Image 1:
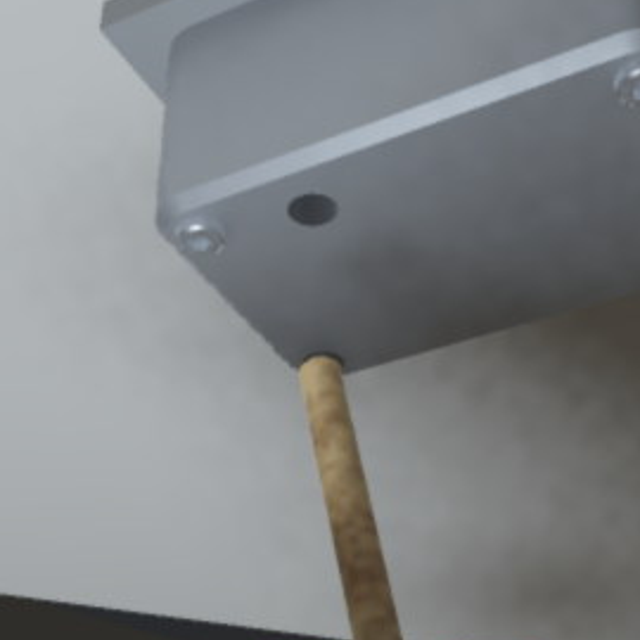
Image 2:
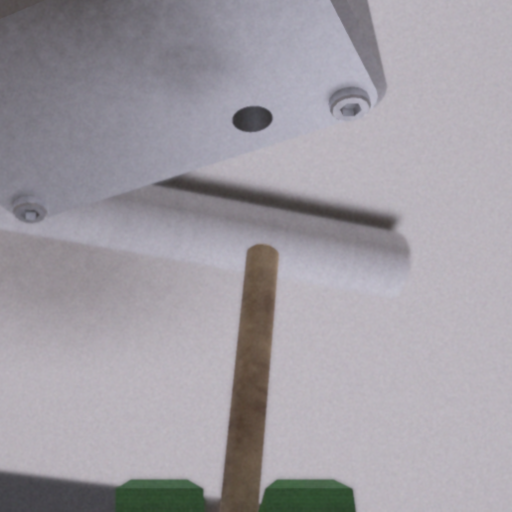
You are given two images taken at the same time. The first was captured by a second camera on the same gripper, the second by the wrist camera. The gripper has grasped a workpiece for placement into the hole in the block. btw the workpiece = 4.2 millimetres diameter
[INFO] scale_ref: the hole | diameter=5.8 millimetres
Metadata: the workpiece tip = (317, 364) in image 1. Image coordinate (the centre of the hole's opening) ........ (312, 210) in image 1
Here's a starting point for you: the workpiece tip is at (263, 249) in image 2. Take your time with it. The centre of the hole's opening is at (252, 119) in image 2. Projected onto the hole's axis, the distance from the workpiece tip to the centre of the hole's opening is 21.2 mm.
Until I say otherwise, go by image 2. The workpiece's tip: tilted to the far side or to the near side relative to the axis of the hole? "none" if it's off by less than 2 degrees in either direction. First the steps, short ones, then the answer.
If it were straight, the workpiece would be seen about 57° from end-on
It's seen about 58° from end-on
Its back end leans 58 - 57 = 1° to the far side, so its tip points to the near side
Final answer: none
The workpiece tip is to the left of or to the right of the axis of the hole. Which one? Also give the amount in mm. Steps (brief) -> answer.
Tip at (263, 249), hole at (252, 119)
Gap along the axis ≈ 21.2 mm
Pushed straight in, it lands at (250, 122)
Its miss has a component of 2.2 px left
Scale that way ≈ 7.15 px/mm
Offset = 2.2 / 7.15 = 0.3 mm
Final answer: 0.3 mm left
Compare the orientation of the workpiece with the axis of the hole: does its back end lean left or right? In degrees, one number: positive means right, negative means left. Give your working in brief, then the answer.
Tip at (263, 249)
30 mm back along its center line: (241, 483)
If it were straight, that would be at (287, 483)
The difference has a component of 45.6 px left
At about 9.31 px/mm, that's 45.6 / 9.31 = 4.9 mm
Its back end leans asin(4.9 / 30) = 9° that way, so its tip points right
Final answer: -9
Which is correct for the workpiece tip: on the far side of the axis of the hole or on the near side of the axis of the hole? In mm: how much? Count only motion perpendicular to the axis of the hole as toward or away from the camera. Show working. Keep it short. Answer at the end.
Image 2: tip at (263, 249), hole at (252, 119)
Image 1: tip at (317, 364), hole at (312, 210)
Let g be the gap along the axis, d the offset away from image 2's camera, and s the offset to the right in image 2
s ≈ -0.3 mm
In image 2 it looks 16.6 mm out along the axis: 0.76 g + 0.65 d = 16.6
In image 1 it looks 15.7 mm out along the axis: 0.77 g - 0.64 d + 0.08 s = 15.7
Solving: g = 21.1 mm, d = 0.8 mm
Final answer: 0.8 mm to the far side
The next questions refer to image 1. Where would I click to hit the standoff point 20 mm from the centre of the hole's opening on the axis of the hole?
(315, 358)
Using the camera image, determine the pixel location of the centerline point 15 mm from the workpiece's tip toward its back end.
(346, 494)
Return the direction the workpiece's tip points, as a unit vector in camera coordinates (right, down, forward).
[-0.16, -0.73, 0.66]
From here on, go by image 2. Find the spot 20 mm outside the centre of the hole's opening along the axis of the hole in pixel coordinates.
(264, 237)
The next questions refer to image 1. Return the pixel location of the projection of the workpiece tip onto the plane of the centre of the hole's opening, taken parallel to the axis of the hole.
(314, 205)
